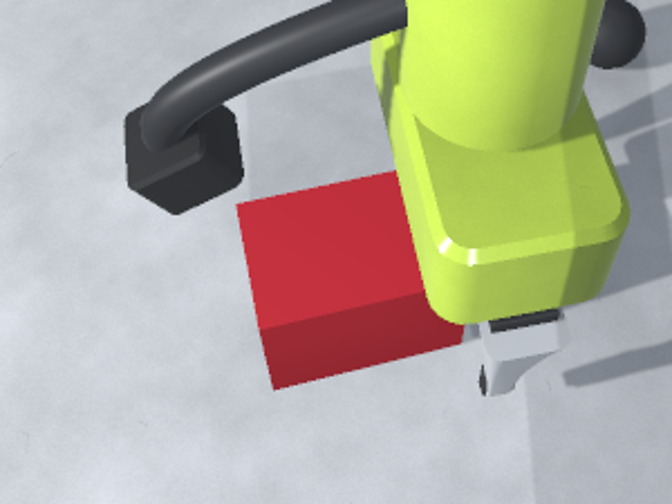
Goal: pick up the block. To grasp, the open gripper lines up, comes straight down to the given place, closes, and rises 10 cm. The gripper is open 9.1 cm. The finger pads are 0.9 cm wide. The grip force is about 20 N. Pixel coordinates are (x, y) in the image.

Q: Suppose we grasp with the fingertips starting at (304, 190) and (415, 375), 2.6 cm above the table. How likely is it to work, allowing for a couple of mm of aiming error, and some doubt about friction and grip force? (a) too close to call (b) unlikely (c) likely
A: c
